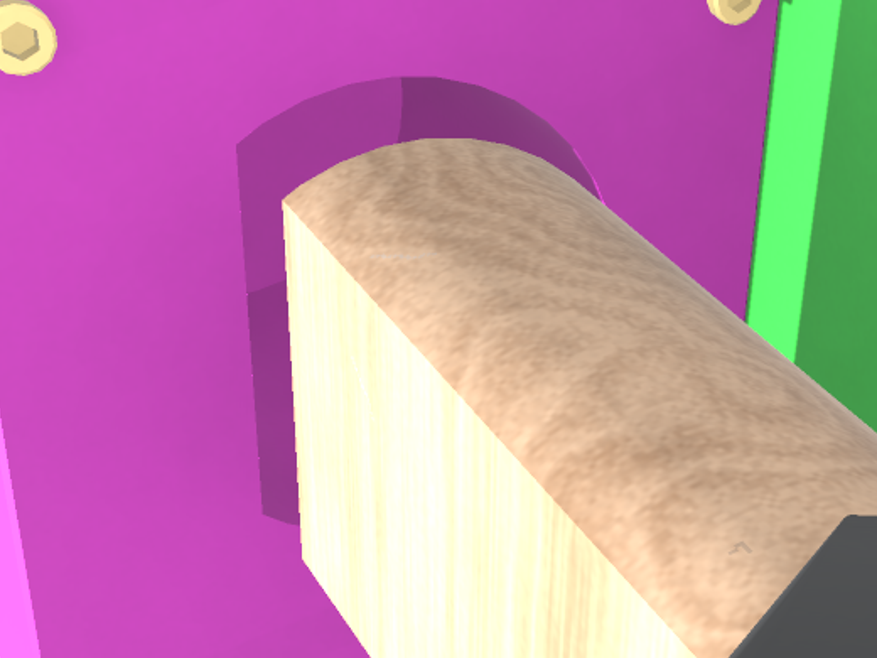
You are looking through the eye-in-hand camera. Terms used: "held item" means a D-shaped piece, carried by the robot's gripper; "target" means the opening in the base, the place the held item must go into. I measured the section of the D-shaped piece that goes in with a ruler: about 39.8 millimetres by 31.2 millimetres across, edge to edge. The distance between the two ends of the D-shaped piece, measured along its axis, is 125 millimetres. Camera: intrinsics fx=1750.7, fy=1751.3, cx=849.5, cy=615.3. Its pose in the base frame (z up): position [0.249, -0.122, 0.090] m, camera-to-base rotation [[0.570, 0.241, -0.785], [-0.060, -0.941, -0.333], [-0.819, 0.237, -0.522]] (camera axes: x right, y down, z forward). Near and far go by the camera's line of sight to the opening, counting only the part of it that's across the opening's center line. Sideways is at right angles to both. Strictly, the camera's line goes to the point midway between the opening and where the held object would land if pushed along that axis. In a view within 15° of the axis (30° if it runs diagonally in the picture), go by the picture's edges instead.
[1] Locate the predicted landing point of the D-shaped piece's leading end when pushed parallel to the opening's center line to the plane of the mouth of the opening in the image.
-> [383, 319]
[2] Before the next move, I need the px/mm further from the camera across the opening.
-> 9.9
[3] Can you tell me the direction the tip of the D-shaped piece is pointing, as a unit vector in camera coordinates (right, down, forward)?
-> [-0.56, -0.54, 0.63]
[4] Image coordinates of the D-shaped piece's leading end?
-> [422, 363]
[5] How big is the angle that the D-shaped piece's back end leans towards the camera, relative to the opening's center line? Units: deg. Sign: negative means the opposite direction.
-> -0.3
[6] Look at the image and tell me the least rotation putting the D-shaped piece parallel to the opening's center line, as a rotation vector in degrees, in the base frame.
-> [0, 0, 0]
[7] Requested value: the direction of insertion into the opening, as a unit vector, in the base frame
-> [-0.94, 0.33, 0.00]
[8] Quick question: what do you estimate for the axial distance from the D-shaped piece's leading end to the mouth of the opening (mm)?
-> 8 mm
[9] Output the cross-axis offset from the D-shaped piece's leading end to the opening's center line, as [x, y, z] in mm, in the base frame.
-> [-0.1, -0.1, -1.3]
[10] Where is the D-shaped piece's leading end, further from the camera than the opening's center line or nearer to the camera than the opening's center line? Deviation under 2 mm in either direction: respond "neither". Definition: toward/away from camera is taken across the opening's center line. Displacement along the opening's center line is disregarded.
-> neither
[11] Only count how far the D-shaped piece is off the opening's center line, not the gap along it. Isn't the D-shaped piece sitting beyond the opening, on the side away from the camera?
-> No
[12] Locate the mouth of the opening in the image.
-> [397, 319]
